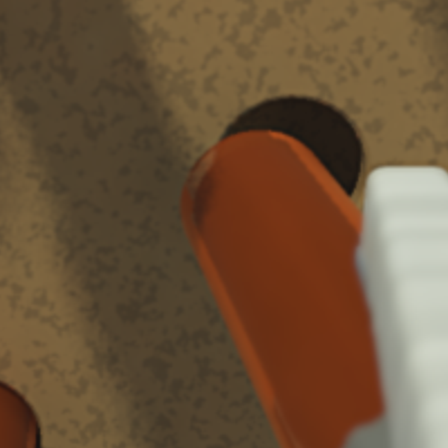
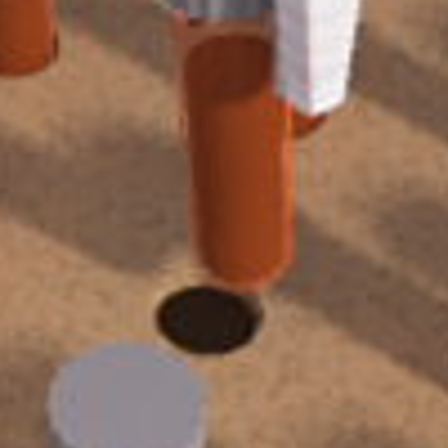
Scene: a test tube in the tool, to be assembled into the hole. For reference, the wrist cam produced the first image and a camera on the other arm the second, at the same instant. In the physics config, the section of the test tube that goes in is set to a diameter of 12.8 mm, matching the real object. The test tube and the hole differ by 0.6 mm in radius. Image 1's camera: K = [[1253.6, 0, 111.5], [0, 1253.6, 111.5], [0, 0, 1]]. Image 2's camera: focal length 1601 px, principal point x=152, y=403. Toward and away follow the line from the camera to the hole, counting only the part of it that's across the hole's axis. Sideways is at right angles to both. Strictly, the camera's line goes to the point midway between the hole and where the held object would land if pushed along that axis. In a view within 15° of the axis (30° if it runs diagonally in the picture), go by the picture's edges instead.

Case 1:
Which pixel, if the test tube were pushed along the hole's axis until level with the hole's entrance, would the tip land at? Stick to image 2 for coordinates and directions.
x=236, y=299
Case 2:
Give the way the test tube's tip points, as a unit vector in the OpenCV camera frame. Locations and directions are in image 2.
[0.08, 0.58, 0.81]
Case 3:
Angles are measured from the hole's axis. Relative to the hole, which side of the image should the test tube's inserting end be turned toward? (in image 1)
Right
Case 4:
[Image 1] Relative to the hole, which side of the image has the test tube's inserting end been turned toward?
Left
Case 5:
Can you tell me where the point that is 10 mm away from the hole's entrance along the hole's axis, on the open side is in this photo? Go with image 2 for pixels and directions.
x=212, y=260
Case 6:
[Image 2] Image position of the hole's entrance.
x=206, y=311
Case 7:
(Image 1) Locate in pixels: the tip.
x=252, y=198
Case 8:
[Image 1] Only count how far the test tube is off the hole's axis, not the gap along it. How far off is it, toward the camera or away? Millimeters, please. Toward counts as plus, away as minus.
+2 mm
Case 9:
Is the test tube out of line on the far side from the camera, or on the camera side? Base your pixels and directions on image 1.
On the camera side, 2 mm.
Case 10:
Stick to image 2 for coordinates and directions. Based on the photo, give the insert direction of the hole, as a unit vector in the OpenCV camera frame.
[-0.04, 0.59, 0.81]
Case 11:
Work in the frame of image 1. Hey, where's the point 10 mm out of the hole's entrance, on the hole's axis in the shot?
x=308, y=207
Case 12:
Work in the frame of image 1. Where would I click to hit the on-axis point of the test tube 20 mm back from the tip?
x=315, y=300
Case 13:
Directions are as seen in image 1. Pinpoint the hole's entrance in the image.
x=291, y=173
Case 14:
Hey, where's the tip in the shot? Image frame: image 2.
x=242, y=258
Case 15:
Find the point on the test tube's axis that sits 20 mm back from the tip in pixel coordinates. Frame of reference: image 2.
x=236, y=147
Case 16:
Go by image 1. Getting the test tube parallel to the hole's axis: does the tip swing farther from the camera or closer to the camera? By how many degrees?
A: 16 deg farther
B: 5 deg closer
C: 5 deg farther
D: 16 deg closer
C
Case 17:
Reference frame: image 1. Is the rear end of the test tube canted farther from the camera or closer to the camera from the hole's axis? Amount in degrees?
5 deg farther
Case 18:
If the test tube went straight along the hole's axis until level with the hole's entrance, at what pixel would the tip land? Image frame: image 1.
x=241, y=170
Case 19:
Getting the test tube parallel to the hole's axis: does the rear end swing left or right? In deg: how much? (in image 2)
7 deg right
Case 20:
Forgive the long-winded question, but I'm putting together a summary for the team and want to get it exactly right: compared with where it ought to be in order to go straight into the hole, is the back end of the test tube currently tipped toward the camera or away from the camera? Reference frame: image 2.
Toward
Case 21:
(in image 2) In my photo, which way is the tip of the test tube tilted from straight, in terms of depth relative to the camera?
Away from the camera
